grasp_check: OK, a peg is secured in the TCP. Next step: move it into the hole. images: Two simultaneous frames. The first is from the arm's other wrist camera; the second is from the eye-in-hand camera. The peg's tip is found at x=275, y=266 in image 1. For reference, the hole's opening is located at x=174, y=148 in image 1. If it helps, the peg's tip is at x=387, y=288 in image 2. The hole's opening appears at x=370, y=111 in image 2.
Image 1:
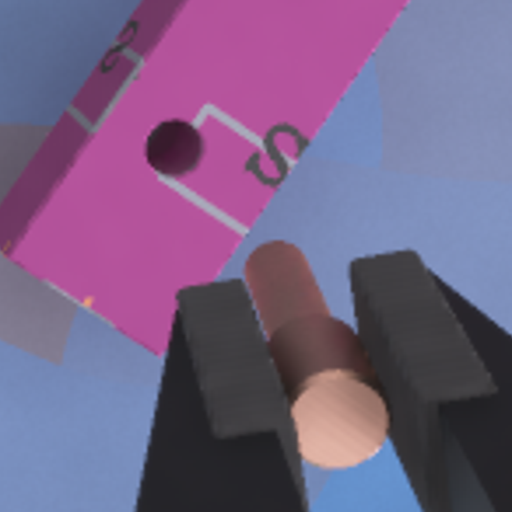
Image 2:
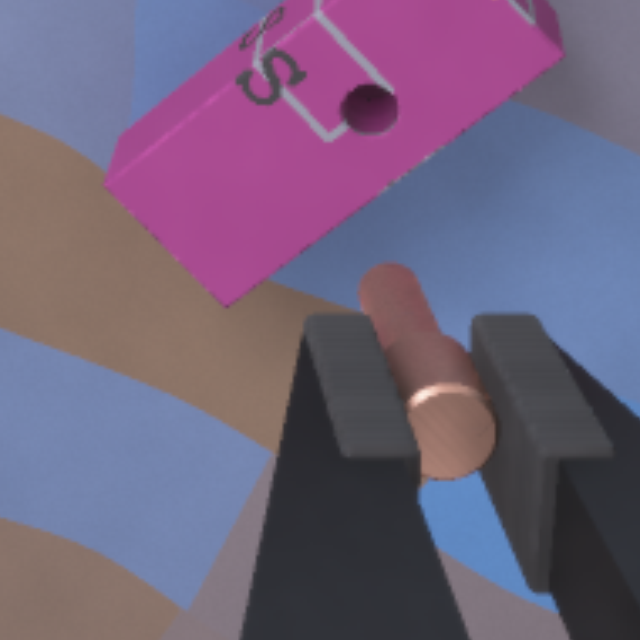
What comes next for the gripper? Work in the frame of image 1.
Tilt the peg's tail end 8 deg right and 9 deg up in the image, pivoting on its tip. Shift the peg 2.0 mm right and 2.1 mm up in the image. Then push it straight in.
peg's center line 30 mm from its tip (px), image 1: x=337, y=421
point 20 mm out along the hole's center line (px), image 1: x=221, y=186
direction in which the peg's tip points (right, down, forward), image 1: [0.00, -0.26, 0.96]
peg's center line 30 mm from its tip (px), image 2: x=447, y=433
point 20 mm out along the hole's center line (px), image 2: x=367, y=185
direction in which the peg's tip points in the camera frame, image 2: [0.00, -0.26, 0.96]
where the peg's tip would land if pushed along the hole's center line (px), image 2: x=390, y=100
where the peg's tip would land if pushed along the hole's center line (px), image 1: x=158, y=165
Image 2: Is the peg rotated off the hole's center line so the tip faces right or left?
left
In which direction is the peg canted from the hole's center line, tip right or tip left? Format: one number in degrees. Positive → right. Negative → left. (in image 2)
-10
